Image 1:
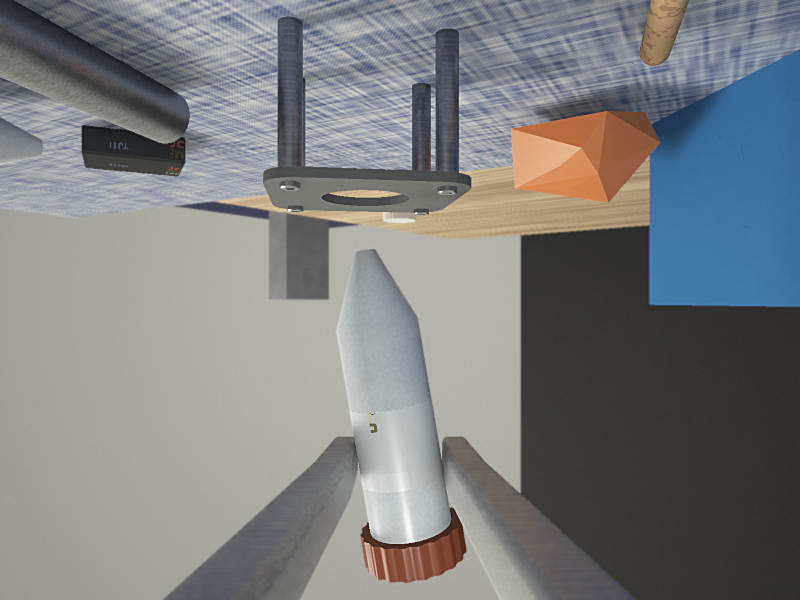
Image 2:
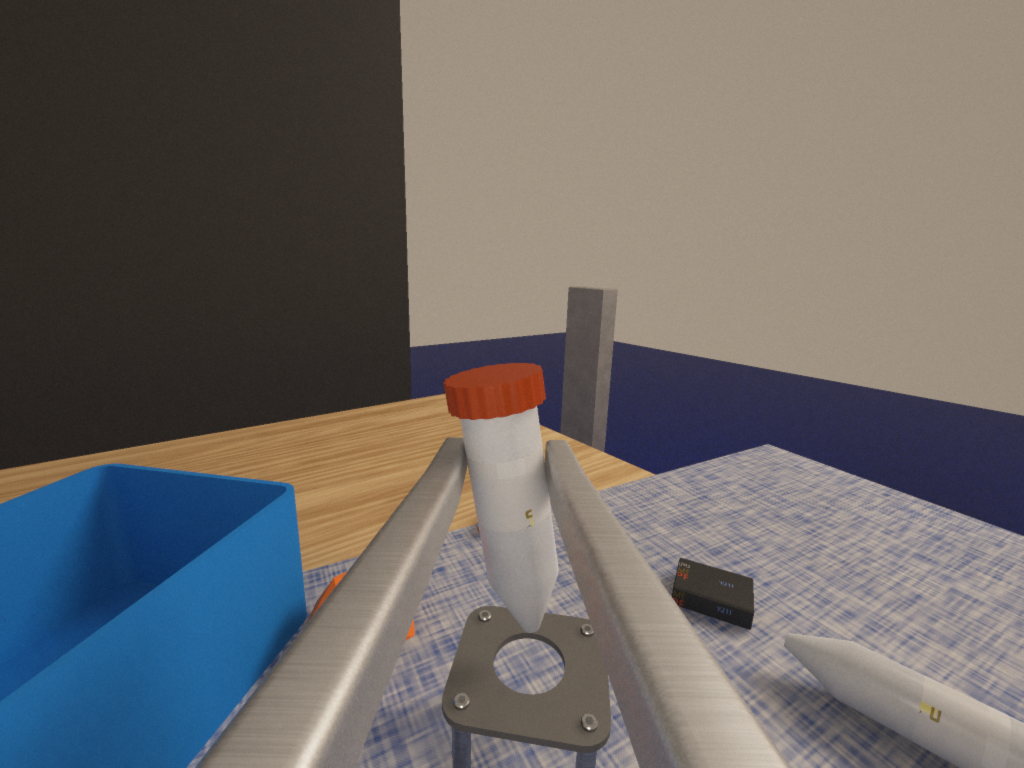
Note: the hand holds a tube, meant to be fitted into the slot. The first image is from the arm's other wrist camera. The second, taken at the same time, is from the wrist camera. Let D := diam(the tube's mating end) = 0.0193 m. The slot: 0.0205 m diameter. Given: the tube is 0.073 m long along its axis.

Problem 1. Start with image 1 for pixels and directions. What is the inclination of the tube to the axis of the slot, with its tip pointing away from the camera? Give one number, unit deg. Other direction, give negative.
-1

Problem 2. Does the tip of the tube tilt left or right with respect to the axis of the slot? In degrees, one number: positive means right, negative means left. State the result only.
-10

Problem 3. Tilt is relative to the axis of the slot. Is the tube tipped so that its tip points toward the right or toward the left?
Its tip points toward the left.

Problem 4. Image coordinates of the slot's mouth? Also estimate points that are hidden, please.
(365, 198)

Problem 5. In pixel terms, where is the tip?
(364, 250)

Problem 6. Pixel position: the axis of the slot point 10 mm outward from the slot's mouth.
(365, 241)

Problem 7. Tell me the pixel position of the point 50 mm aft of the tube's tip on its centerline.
(400, 460)

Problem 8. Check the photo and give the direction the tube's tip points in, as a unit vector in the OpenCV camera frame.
[-0.16, -0.99, -0.02]

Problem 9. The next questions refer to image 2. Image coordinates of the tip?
(531, 626)

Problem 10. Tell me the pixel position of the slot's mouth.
(529, 661)

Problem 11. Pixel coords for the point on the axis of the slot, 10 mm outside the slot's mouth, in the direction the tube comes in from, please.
(530, 632)

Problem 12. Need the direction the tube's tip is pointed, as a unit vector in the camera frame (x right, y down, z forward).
[0.14, 0.96, 0.22]

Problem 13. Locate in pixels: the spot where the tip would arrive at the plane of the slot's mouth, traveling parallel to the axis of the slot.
(529, 661)

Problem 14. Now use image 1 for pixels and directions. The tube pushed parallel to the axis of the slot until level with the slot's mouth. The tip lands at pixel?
(364, 198)
